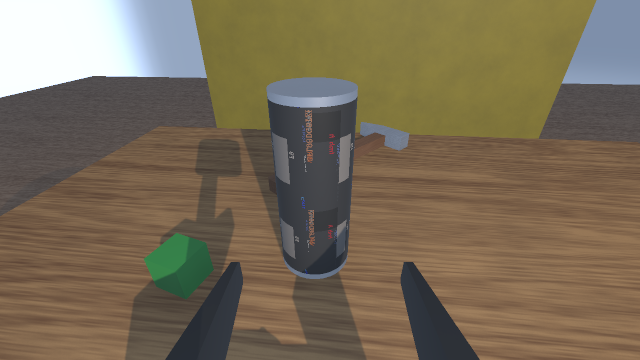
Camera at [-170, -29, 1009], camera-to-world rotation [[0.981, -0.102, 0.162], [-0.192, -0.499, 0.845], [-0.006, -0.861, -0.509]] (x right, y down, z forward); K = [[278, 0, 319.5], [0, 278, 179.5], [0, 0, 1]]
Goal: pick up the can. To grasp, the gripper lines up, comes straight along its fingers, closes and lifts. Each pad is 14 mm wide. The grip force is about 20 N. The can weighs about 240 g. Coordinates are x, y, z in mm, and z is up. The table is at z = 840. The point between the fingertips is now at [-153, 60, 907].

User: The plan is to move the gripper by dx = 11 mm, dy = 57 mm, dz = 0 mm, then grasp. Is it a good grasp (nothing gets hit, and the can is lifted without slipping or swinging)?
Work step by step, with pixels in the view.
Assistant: Open fingertips: [262, 200] and [378, 199]
Their height above the table: 67 mm
Way in: clear.
The fingers overlap it by 7 mm from their tips.
They meet a corner or a slope.
That's too steep for friction to hold.
Answer: No.
